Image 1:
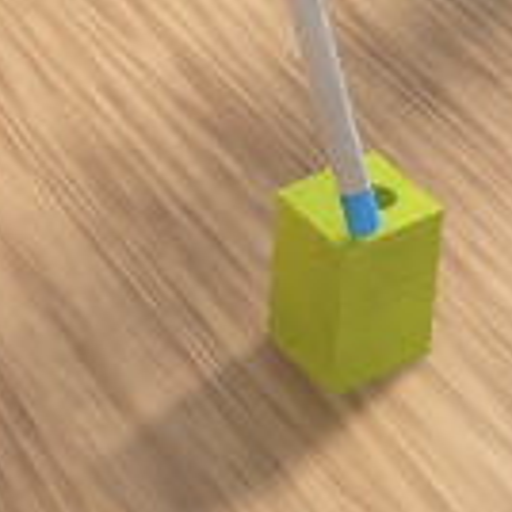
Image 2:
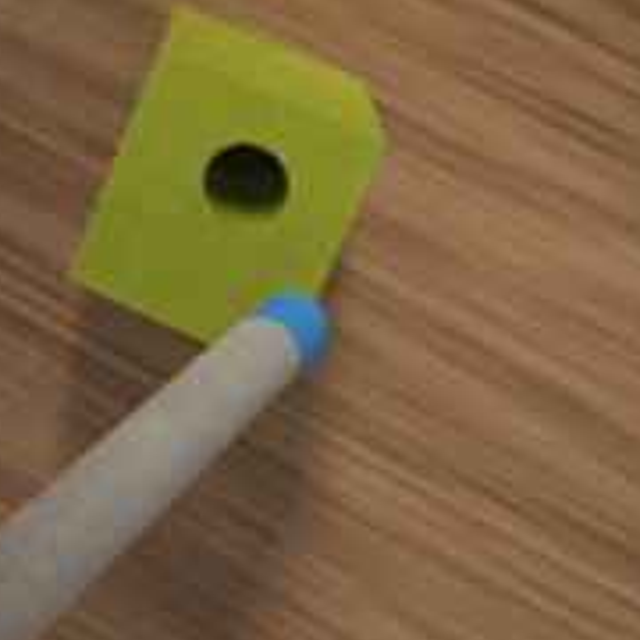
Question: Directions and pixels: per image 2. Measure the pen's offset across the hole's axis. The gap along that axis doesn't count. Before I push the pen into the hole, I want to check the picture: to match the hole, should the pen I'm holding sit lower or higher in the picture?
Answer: higher
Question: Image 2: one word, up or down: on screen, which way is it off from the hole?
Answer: down
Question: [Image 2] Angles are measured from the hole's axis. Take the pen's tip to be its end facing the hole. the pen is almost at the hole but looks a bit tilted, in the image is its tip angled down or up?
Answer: its tip is angled up.
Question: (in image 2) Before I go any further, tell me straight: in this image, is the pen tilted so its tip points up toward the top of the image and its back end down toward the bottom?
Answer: Yes
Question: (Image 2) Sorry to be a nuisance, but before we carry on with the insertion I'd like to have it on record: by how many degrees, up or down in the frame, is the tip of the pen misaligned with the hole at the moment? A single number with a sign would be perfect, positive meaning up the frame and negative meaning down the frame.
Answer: +2.2°
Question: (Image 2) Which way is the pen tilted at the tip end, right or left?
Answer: Right
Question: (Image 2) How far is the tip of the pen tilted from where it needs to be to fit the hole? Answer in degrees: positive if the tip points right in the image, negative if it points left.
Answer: +17.8°
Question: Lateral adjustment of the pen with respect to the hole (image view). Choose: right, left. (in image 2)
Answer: Left
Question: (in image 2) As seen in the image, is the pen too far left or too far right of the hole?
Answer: Too far right
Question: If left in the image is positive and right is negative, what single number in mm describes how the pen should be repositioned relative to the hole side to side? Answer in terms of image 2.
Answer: +5.8 mm
